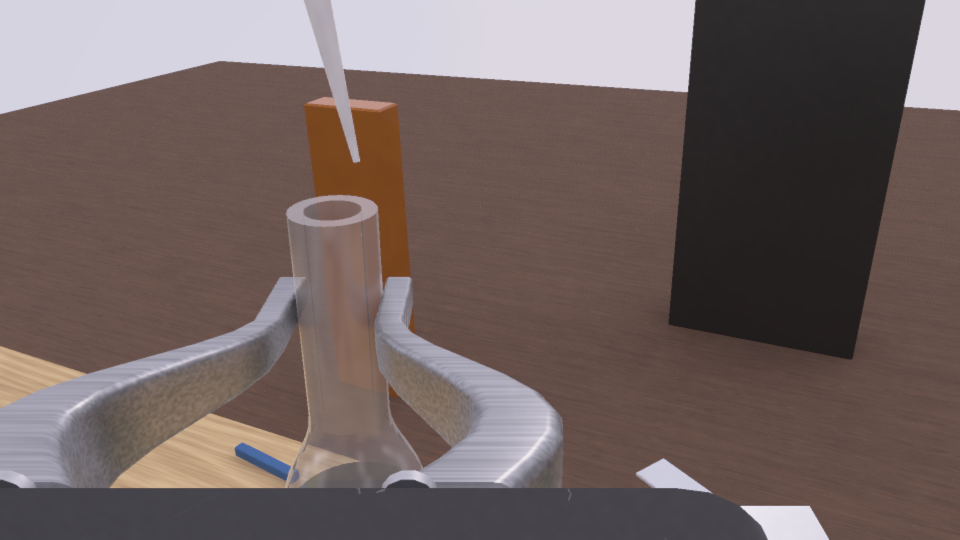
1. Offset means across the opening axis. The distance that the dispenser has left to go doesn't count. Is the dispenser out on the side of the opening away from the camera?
Yes
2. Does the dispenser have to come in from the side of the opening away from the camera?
Yes
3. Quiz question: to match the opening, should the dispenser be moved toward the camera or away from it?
Toward it
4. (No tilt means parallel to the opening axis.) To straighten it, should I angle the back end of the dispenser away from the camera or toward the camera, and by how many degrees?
Toward the camera, 9.6 degrees
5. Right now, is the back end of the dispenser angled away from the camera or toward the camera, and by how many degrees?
Away from the camera, 9.6 degrees
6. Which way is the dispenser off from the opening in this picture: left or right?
right
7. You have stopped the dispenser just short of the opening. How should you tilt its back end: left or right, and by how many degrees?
Right, 9.5°
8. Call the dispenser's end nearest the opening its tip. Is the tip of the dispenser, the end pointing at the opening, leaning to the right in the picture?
Yes
